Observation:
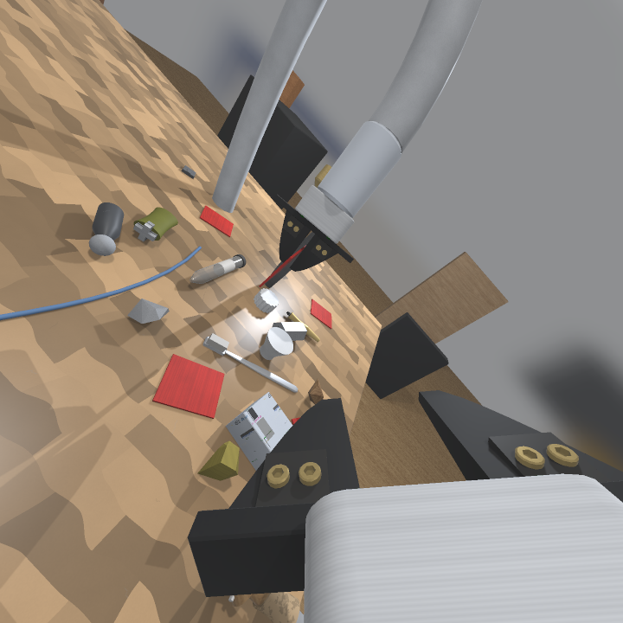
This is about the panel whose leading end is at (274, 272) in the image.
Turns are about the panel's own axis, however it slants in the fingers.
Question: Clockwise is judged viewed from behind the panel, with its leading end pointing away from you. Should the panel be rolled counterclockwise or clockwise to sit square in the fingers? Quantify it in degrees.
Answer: Clockwise, 10.6 degrees

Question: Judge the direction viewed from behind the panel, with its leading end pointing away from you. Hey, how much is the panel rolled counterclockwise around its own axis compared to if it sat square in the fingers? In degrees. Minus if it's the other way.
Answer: 10.6

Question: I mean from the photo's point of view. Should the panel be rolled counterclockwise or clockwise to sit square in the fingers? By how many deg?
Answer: Counterclockwise, 10.6 degrees

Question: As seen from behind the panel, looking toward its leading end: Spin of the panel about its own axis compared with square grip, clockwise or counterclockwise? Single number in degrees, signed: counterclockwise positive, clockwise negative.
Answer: 10.6
